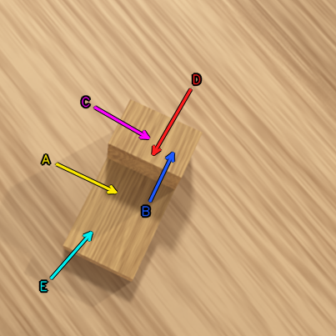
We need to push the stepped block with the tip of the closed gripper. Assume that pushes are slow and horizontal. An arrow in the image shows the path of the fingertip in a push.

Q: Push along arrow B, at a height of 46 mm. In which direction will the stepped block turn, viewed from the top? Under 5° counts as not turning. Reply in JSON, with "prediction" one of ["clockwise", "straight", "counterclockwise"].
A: {"prediction": "counterclockwise"}
